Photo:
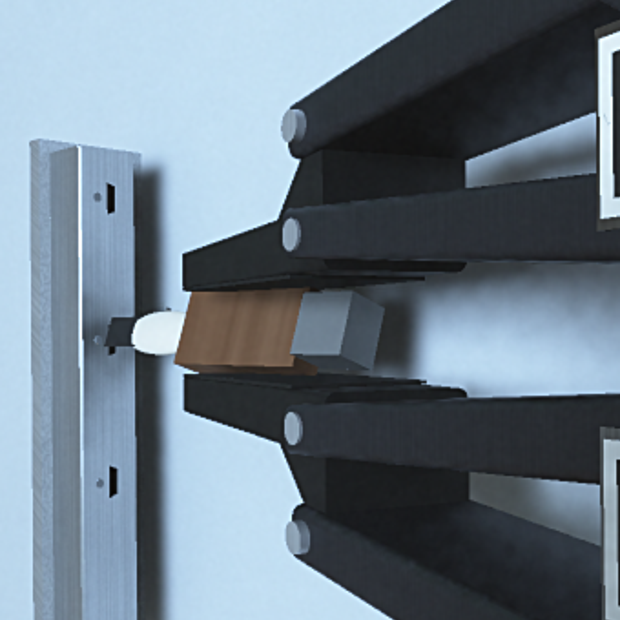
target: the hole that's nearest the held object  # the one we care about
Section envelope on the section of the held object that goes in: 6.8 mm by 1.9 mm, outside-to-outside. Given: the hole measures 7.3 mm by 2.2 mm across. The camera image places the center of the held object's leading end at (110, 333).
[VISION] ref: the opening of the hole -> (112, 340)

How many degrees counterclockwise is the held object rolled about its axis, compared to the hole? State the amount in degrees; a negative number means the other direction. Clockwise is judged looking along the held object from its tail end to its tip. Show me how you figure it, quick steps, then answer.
Across its tip, its midline runs from (107, 347) to (114, 319)
Matched to the hole, that would run from (111, 347) to (110, 318)
So it's rolled about 19° clockwise
So: -19
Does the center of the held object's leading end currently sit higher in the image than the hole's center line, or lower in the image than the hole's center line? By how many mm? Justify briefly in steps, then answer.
Tip at (110, 333), hole at (112, 340)
Gap along the axis ≈ 2.1 mm
Pushed straight in, it lands at (105, 333)
Its miss has a component of 6.8 px toward the top of the picture
Scale that way ≈ 4.45 px/mm
Offset = 6.8 / 4.45 = 1.5 mm
So: Higher, 1.5 mm
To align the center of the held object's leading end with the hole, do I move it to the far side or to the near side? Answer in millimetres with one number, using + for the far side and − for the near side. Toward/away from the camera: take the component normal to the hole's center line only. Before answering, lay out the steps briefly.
Tip at (110, 333), hole at (112, 340)
Gap along the axis ≈ 2.1 mm
Pushed straight in, it lands at (105, 333)
Its miss has a component of 6.7 px to the near side
Scale that way ≈ 3.62 px/mm
Offset = 6.7 / 3.62 = 1.9 mm
So: 1.9
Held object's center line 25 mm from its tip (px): (183, 332)
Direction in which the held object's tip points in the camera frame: [-0.65, 0.01, 0.76]
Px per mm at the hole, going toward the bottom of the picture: 4.4
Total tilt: 0°
